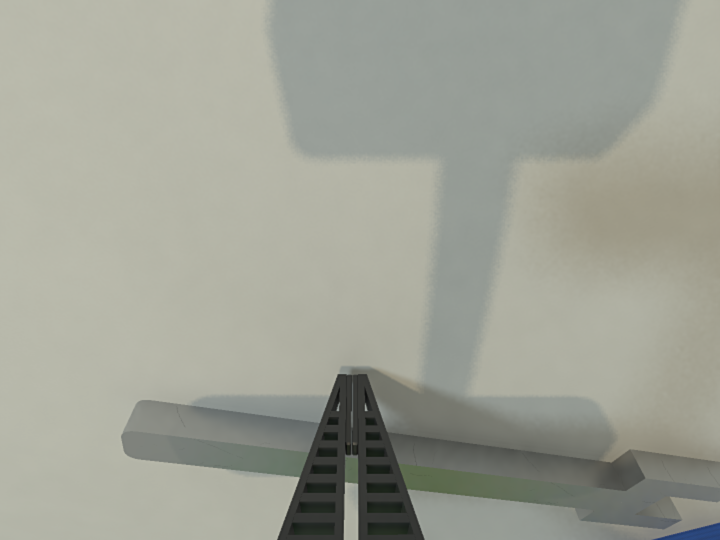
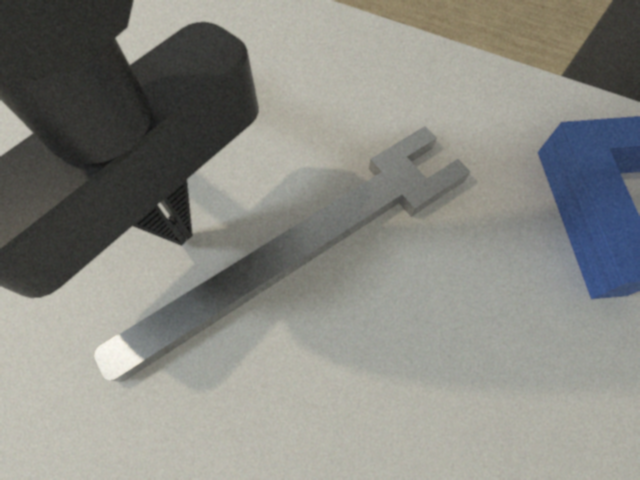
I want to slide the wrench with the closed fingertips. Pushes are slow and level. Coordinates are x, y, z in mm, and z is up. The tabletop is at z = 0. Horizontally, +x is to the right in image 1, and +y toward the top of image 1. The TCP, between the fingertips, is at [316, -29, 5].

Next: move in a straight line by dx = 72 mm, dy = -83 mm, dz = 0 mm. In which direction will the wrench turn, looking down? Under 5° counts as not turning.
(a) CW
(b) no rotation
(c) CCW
b
